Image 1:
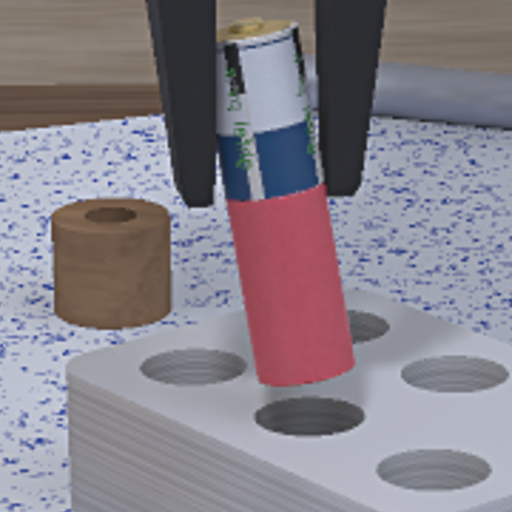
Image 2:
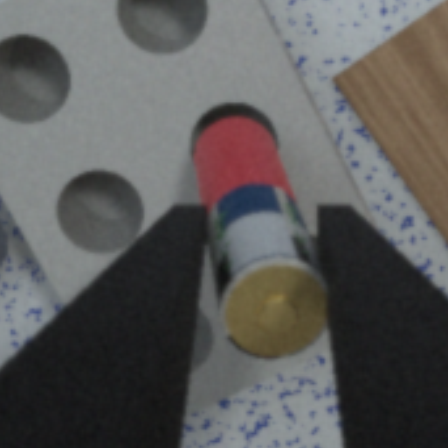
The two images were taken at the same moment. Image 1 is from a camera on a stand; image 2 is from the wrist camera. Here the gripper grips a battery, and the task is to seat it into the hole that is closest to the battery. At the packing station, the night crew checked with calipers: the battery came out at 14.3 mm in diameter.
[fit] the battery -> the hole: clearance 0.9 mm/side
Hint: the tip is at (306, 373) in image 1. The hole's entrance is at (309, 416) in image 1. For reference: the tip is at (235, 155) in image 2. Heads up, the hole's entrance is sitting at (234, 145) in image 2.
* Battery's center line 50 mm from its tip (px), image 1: (246, 30)
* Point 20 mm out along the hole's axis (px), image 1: (308, 284)
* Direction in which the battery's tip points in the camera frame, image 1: [0.16, 0.94, 0.29]
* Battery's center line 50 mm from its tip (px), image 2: (276, 311)
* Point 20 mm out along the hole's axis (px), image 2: (230, 177)
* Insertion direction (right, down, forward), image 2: [0.00, -0.20, 0.98]
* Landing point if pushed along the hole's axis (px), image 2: (236, 145)
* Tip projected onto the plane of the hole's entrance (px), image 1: (307, 416)

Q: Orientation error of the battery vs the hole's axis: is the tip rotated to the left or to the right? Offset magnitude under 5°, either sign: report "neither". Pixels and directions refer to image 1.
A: Right

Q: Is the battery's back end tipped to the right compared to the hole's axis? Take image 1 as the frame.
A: No

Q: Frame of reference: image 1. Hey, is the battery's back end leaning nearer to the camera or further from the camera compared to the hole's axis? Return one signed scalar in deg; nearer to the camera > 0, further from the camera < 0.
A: -6

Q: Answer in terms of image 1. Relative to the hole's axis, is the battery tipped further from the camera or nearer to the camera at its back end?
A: Further

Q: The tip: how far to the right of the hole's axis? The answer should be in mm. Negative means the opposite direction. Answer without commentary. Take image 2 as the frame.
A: 0

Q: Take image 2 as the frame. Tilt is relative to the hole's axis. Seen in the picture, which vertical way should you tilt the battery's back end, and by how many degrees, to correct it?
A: Up, 8°
